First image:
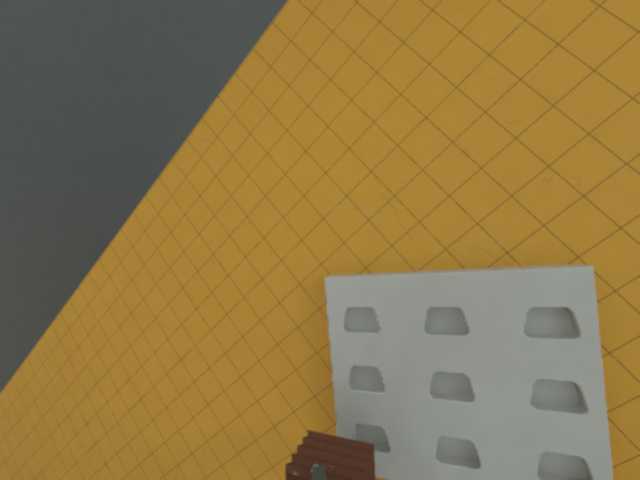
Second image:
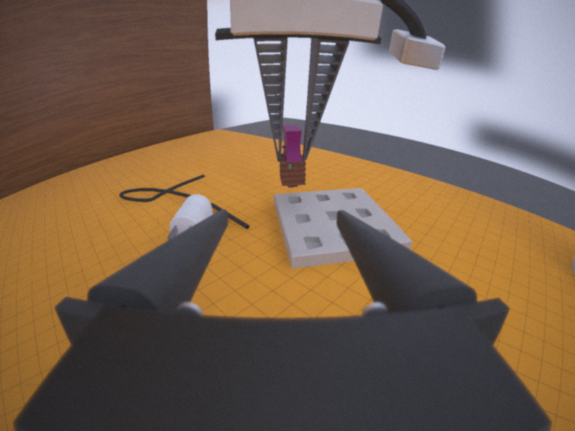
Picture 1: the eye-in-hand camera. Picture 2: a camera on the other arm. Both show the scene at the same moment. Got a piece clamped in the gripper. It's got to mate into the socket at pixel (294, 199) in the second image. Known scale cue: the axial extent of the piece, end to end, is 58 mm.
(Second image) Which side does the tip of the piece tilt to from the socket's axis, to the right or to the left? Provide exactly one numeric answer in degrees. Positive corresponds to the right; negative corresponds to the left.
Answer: 0
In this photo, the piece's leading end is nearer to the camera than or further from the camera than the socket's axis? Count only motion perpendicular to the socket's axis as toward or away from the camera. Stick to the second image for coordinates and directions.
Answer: Further
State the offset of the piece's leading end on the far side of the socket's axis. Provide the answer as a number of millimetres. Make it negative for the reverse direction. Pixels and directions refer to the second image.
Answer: +9.9
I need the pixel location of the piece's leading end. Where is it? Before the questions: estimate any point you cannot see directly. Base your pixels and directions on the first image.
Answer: [343, 453]
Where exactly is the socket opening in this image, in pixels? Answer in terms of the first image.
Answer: [370, 438]
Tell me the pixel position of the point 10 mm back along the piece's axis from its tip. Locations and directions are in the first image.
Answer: [337, 470]
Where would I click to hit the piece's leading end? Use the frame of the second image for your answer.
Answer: [292, 184]
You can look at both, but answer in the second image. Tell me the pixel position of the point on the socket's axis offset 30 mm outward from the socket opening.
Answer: [294, 170]
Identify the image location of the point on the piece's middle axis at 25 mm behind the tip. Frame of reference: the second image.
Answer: [292, 161]
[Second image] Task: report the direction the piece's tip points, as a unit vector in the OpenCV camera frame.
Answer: [0.01, 0.88, 0.47]
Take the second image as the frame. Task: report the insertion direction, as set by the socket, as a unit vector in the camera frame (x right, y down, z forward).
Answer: [0.01, 0.88, 0.47]
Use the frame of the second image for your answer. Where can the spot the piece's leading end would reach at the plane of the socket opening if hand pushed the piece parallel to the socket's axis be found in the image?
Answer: [292, 195]
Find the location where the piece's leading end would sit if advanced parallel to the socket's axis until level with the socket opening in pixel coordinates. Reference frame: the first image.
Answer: [350, 436]
